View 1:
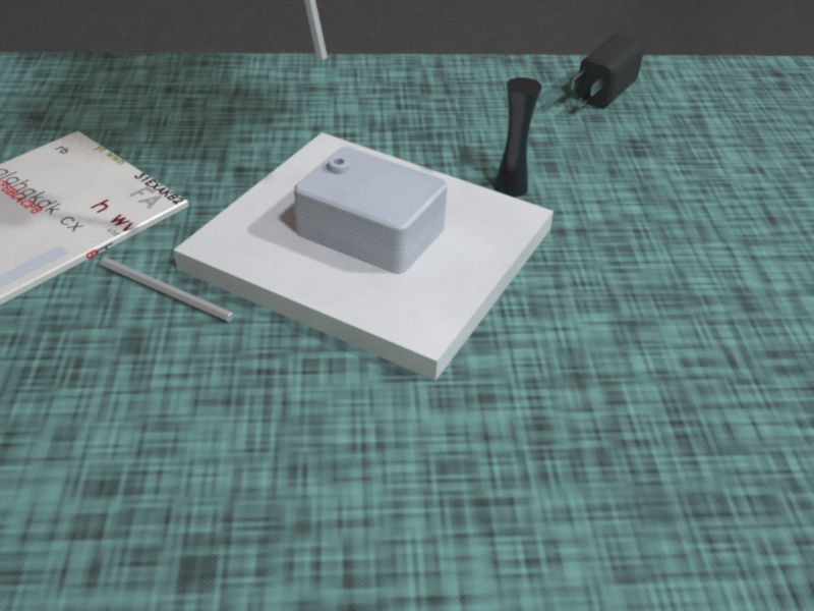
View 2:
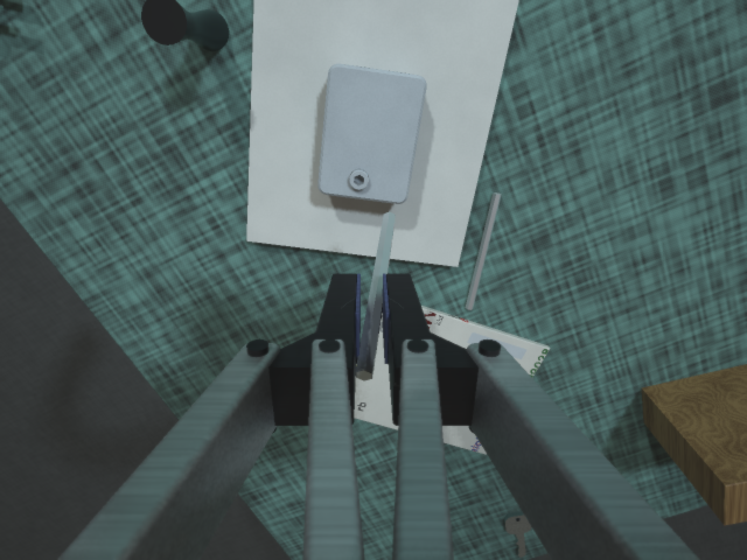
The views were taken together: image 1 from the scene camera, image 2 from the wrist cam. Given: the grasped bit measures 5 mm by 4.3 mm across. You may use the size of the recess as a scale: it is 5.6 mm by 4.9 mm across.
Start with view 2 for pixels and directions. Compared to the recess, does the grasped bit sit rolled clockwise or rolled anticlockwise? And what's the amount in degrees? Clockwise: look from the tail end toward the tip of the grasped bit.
7.6 degrees anticlockwise
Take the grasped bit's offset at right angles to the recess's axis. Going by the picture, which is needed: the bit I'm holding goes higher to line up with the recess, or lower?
higher
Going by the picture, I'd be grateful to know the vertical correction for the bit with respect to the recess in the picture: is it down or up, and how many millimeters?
Up, 1 mm
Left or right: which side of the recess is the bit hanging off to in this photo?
right
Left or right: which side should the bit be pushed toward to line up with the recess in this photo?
left
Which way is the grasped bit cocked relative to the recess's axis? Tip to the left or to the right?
Right
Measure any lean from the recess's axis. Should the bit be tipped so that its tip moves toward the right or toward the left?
Its tip should move toward the left.
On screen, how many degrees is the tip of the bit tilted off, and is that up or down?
15.5°, up
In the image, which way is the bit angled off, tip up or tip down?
Tip up
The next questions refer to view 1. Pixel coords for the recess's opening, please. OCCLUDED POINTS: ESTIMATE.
(338, 161)
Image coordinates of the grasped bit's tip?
(322, 58)
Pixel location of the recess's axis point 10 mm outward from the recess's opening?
(338, 143)
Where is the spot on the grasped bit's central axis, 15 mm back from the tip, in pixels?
(314, 22)
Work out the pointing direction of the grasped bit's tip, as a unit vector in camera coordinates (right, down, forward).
[0.17, 0.87, 0.47]
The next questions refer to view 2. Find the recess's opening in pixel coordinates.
(359, 180)
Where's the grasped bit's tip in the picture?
(389, 216)
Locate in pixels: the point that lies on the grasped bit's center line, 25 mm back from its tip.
(383, 257)
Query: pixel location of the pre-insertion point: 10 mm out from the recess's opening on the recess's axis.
(358, 185)
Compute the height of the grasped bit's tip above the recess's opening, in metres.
0.057
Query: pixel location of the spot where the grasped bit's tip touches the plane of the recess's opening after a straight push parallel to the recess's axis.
(383, 182)
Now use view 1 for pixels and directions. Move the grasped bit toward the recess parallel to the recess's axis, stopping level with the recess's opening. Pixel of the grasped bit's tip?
(325, 173)
